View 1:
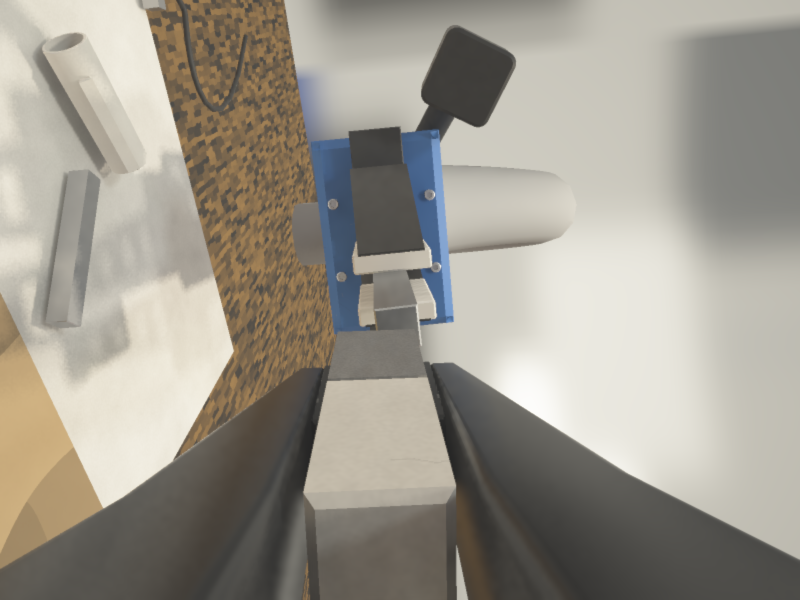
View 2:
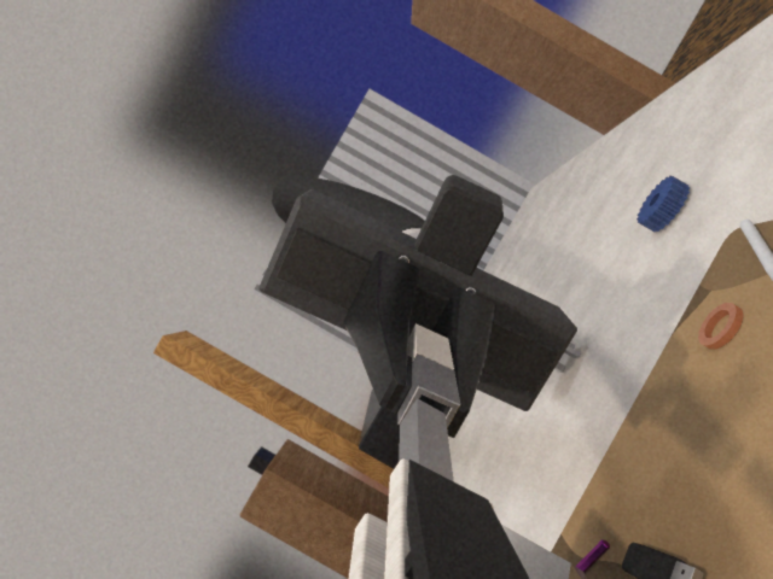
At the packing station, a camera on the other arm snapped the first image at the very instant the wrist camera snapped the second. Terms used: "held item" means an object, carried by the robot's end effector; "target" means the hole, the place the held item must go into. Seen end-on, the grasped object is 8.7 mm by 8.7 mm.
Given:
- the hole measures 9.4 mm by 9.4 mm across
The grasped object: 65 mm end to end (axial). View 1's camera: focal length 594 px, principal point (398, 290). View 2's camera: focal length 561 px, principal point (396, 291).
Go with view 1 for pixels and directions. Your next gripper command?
Turn the object 5.2 degrees counterclockwise, as seen from its back end. Shift the object 0.45 cm left and 0.35 cm to the far side. Then push it straight in.
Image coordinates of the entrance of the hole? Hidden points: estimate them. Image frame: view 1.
(377, 366)
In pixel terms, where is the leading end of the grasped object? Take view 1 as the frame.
(398, 328)
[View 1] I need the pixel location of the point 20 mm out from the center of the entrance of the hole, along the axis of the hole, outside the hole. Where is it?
(376, 335)
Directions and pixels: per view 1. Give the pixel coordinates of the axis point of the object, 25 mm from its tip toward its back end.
(393, 300)
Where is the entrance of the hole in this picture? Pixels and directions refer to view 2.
(429, 415)
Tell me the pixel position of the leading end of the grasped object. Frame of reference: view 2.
(422, 418)
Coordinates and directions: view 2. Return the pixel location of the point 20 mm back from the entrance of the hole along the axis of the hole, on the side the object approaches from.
(431, 453)
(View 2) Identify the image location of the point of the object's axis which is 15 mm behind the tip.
(423, 449)
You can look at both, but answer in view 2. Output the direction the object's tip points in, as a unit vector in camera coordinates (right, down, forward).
[0.02, -0.27, 0.96]
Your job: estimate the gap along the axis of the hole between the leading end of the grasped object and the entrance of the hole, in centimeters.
1.15 cm
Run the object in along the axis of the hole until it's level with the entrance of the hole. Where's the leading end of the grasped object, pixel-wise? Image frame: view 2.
(421, 398)
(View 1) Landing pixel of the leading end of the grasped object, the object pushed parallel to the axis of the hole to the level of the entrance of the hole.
(400, 345)
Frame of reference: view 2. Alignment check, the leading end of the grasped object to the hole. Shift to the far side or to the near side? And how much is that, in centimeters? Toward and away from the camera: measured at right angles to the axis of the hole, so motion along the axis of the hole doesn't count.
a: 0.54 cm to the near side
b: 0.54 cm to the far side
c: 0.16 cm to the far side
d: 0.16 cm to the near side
b
